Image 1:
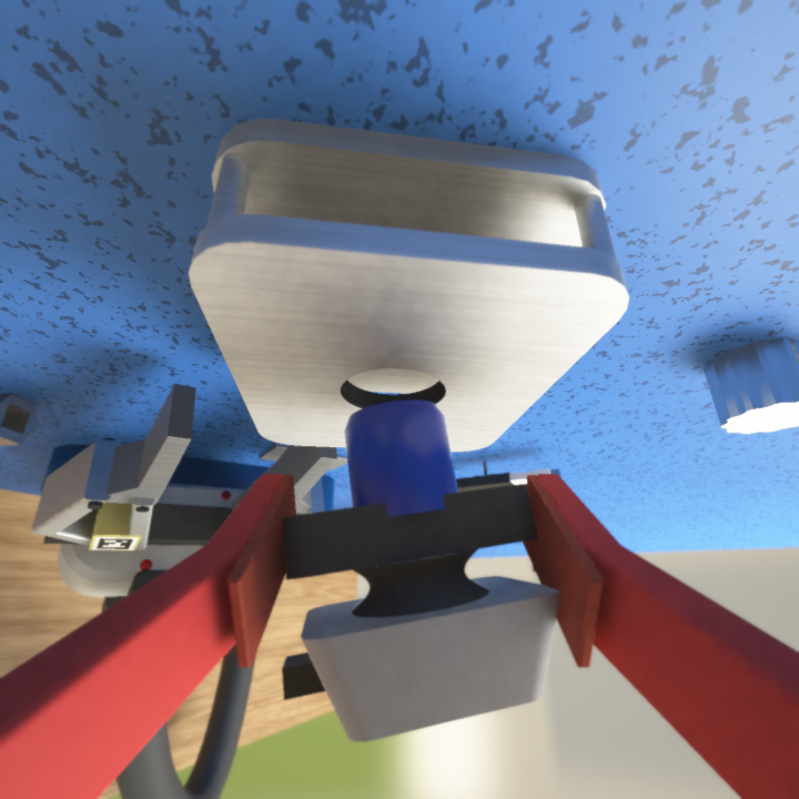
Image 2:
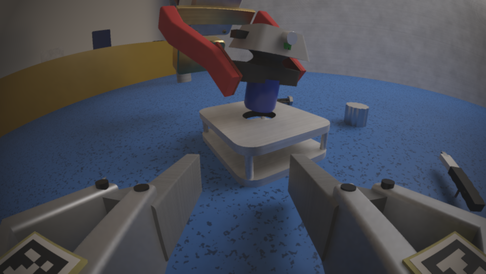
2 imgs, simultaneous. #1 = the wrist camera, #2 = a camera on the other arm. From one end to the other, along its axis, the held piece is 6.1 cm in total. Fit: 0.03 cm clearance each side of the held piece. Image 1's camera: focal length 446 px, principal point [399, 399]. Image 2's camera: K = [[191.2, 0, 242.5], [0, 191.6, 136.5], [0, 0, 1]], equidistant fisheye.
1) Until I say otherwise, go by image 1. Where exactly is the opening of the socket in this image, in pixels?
[393, 393]
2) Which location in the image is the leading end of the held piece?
[392, 413]
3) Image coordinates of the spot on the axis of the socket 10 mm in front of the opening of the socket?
[393, 430]
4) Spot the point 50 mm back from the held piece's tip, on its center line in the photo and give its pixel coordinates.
[425, 634]
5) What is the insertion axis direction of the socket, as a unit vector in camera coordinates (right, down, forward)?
[0.00, -0.91, 0.41]
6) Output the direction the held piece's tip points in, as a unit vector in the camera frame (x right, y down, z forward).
[-0.15, -0.95, 0.28]
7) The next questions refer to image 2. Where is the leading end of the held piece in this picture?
[259, 108]
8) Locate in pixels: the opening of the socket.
[259, 114]
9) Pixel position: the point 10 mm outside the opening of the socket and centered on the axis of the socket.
[258, 102]
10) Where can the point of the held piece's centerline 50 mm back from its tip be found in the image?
[270, 44]
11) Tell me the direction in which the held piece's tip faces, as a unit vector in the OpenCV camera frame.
[-0.14, 0.89, 0.43]
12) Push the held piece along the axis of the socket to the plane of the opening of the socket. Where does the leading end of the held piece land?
[259, 114]
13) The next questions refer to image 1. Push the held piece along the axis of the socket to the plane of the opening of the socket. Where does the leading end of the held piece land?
[393, 393]
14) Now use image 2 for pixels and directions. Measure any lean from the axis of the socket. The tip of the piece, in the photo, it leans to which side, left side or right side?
left
